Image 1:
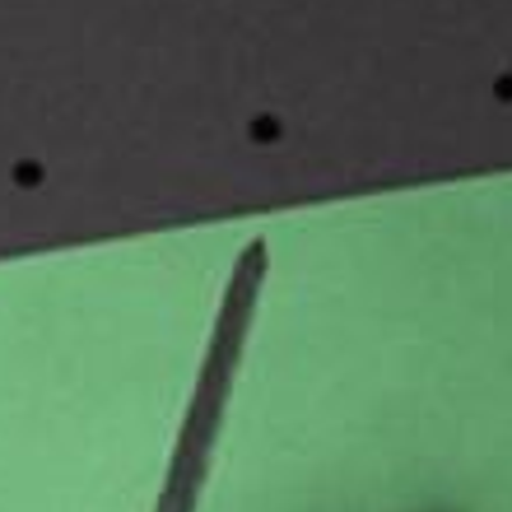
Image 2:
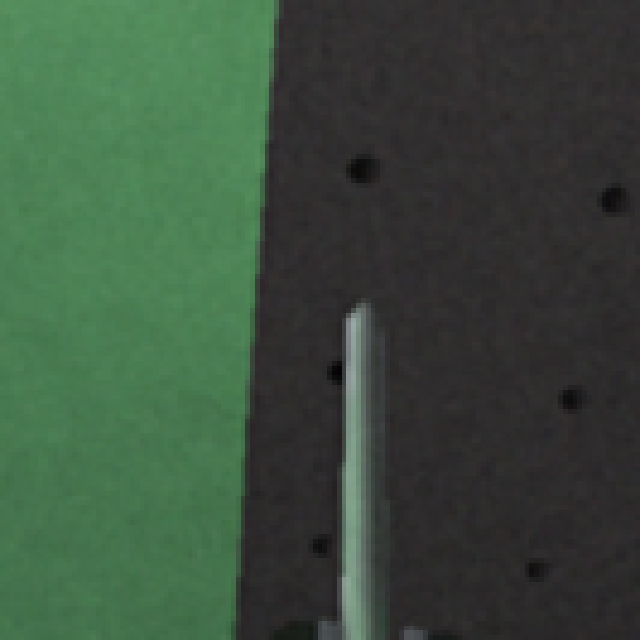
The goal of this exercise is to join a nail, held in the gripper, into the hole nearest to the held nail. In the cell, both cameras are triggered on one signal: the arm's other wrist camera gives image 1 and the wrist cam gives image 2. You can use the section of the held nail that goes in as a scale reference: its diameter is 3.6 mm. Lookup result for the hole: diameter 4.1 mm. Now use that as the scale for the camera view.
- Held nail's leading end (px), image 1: (260, 236)
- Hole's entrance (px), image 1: (265, 129)
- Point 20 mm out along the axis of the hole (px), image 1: (263, 217)
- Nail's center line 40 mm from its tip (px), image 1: (186, 473)
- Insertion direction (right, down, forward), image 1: [0.03, -0.62, 0.78]
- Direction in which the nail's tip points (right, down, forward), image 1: [0.18, -0.60, 0.78]
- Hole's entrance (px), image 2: (364, 170)
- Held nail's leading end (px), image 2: (366, 301)
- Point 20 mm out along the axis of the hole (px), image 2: (352, 262)
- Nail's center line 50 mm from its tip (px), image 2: (365, 574)
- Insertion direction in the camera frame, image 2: [0.03, -0.62, 0.78]
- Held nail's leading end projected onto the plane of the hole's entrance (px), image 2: (381, 173)
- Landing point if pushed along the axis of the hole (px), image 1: (263, 115)

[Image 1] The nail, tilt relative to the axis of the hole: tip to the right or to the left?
Right

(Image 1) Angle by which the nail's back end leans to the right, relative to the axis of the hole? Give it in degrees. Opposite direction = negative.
-9

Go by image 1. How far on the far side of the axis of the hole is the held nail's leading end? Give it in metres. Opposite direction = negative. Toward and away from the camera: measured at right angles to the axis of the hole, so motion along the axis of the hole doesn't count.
-0.0019

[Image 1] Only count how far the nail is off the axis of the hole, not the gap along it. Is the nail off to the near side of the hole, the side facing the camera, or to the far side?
near

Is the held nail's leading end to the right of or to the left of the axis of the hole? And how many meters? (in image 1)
Left, 0.0003 m

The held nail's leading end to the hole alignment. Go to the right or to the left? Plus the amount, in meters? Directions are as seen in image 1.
Right, 0.0003 m

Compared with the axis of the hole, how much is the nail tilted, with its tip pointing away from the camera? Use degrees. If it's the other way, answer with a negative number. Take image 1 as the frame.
+1
